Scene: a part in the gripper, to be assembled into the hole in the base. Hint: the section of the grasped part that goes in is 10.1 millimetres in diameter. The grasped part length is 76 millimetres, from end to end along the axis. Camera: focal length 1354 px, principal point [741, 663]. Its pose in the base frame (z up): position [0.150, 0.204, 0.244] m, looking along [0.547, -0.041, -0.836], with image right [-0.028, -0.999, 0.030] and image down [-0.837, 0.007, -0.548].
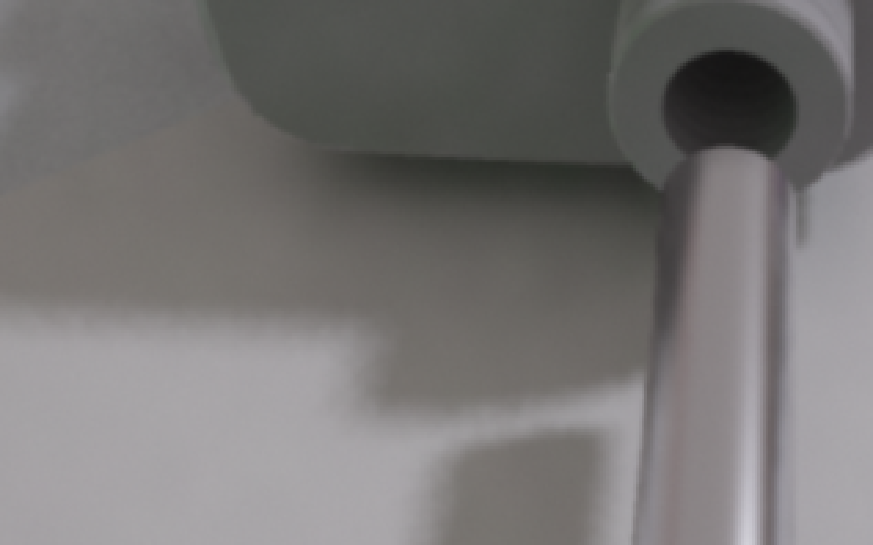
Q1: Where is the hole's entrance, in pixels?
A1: [729, 112]

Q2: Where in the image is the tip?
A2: [727, 206]

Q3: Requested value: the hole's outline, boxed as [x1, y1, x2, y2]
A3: [661, 49, 797, 170]

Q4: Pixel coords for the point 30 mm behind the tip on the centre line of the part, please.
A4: [715, 522]

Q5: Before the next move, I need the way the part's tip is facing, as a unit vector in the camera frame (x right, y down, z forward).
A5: [0.02, -0.84, 0.55]

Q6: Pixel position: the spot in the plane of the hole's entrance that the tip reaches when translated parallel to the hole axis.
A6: [732, 138]

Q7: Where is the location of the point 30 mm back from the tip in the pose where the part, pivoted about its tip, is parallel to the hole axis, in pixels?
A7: [704, 520]

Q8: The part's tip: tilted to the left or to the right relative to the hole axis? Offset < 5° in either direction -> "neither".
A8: neither

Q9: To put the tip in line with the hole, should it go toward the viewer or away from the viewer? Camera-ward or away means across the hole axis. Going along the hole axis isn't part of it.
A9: toward

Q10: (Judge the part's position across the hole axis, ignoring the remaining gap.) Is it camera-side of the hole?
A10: No.

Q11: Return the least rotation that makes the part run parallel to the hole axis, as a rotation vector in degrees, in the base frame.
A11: [0, 0, -1]

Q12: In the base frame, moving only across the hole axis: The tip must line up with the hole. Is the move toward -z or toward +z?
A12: +z

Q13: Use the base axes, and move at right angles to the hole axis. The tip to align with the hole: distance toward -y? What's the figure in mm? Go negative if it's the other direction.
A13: -0.3

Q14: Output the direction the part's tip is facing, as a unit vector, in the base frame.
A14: [1.00, -0.05, 0.00]

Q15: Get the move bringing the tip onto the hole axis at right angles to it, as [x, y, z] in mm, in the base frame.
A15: [0.0, 0.3, 2.2]
